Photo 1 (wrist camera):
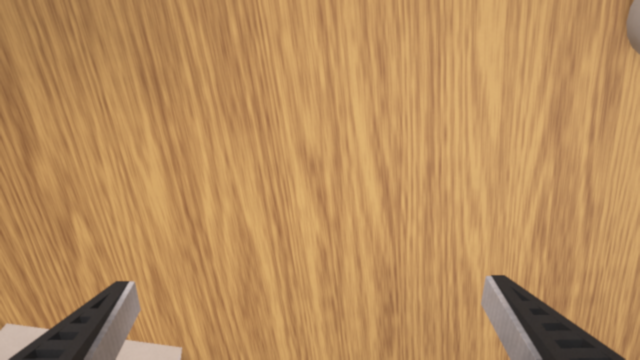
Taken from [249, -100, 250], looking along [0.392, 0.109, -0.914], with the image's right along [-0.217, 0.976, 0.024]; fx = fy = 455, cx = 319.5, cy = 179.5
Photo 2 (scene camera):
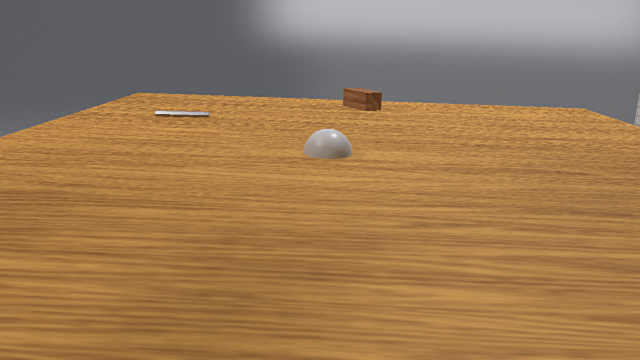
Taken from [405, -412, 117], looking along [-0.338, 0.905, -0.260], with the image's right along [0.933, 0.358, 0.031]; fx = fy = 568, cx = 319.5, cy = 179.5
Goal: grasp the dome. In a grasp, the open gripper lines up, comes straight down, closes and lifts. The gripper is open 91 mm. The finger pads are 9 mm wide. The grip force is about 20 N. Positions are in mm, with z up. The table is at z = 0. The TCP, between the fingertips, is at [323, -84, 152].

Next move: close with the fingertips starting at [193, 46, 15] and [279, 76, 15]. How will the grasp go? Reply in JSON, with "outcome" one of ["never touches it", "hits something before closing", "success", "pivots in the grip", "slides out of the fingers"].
{"outcome": "never touches it"}
